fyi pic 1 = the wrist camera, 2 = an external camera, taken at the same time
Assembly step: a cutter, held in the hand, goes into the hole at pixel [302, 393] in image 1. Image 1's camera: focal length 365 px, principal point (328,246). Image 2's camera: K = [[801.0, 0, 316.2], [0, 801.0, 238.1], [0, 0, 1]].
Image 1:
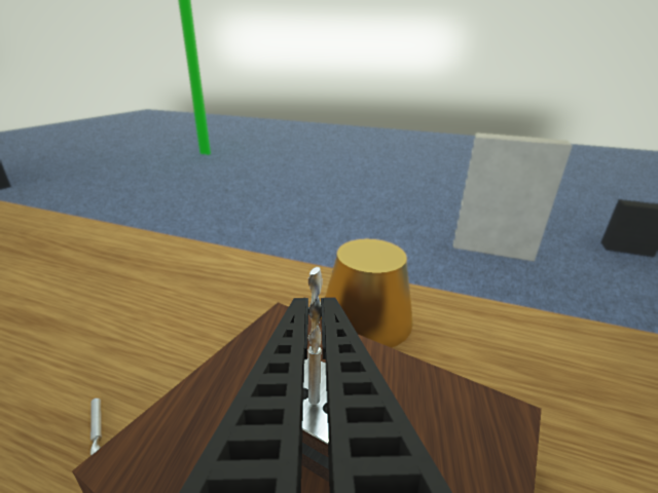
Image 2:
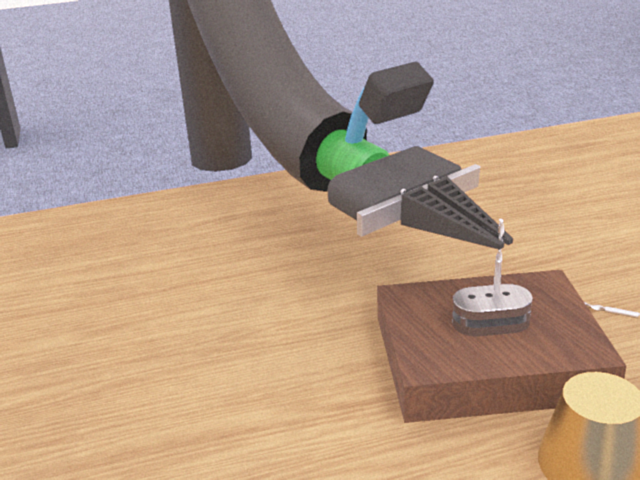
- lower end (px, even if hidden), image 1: (314,400)
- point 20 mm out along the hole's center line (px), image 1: (301,356)
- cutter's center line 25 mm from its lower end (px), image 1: (314,350)
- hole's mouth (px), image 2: (506,293)
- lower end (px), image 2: (496,290)
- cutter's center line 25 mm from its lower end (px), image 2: (498,260)
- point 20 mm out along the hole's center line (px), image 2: (507,270)
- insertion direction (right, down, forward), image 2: [0.05, 0.87, 0.49]
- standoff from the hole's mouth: 2.4 mm
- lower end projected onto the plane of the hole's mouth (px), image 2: (496,292)
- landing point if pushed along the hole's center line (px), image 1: (314,404)
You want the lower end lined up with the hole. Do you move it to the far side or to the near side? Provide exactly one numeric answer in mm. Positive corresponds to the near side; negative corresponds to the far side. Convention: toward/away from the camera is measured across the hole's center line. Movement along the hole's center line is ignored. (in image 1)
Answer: -5.3
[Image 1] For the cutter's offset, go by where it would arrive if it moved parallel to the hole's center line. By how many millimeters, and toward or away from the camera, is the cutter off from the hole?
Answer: 5.3 mm toward the camera.
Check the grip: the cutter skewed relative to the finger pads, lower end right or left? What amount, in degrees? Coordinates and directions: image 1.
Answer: 0.4° left
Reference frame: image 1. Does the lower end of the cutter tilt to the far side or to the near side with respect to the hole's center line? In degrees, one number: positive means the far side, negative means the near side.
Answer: -0.2
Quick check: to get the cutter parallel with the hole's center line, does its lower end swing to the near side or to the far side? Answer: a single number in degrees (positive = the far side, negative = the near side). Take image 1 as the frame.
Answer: 0.2
